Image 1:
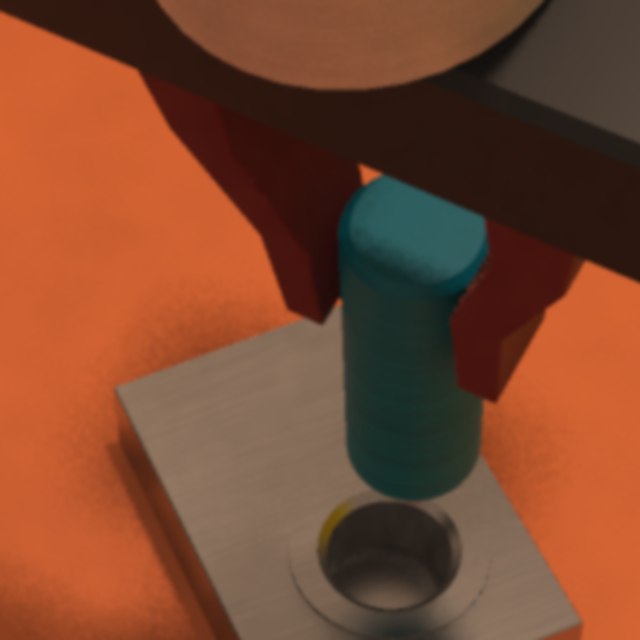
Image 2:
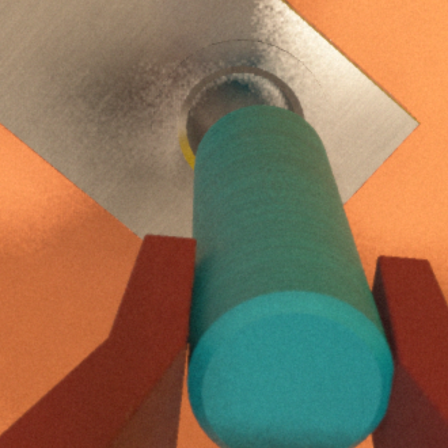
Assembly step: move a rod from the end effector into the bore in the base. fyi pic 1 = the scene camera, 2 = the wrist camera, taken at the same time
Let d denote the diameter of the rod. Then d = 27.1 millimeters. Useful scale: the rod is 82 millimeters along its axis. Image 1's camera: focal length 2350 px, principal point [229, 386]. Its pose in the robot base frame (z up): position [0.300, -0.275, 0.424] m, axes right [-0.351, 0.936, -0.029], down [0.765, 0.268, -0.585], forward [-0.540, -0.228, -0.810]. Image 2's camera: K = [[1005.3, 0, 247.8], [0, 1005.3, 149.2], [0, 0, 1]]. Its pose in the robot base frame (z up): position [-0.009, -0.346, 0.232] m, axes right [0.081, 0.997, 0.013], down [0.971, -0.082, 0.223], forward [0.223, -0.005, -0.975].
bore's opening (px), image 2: [241, 129]
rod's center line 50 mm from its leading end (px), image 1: [415, 319]
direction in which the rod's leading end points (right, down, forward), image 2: [-0.04, -0.34, 0.94]
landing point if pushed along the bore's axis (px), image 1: [406, 551]
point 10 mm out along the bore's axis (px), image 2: [242, 138]
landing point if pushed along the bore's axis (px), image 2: [256, 125]
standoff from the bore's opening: 40 mm
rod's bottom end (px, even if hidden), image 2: [260, 165]
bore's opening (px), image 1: [389, 549]

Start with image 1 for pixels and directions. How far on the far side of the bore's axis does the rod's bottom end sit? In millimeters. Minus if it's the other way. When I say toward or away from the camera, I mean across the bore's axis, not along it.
0

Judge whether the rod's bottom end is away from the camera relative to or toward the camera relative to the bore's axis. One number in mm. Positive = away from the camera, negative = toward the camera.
0

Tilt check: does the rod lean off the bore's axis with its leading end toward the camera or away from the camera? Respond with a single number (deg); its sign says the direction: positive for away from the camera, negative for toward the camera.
+7
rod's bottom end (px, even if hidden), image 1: [413, 445]
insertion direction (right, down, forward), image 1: [0.03, 0.59, 0.81]
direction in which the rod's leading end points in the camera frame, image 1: [0.06, 0.48, 0.88]

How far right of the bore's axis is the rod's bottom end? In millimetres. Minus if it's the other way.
+4

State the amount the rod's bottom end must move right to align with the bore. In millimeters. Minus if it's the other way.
-4

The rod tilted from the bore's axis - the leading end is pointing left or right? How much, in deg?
right, 1°

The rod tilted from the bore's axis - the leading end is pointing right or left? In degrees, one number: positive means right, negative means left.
+1
